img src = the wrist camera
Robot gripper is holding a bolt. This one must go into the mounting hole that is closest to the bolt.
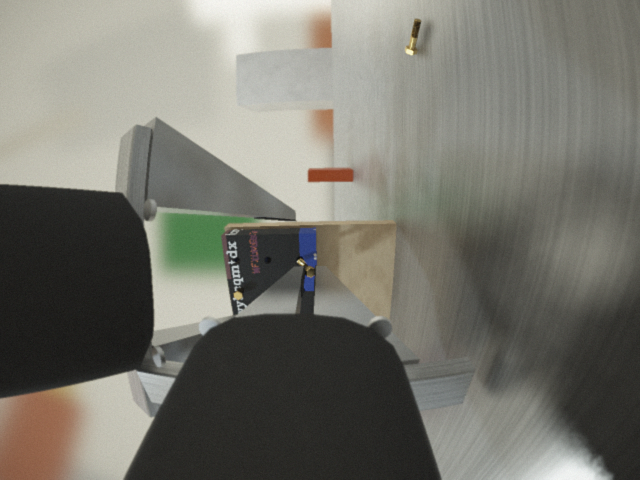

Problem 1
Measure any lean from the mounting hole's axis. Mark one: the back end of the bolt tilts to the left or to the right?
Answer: right

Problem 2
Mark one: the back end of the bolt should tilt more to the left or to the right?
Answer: left

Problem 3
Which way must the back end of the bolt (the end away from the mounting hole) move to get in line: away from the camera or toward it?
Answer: Away from the camera

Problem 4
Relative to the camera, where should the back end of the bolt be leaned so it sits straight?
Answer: Away from the camera

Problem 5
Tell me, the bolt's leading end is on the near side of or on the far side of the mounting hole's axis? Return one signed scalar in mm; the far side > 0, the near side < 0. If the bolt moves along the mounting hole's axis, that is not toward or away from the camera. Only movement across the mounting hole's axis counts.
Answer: 0
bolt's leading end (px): (300, 261)
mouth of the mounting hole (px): (300, 259)
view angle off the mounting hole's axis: 21.3°
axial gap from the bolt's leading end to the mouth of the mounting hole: 2 mm
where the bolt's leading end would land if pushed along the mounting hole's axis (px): (300, 259)
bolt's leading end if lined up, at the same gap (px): (300, 261)
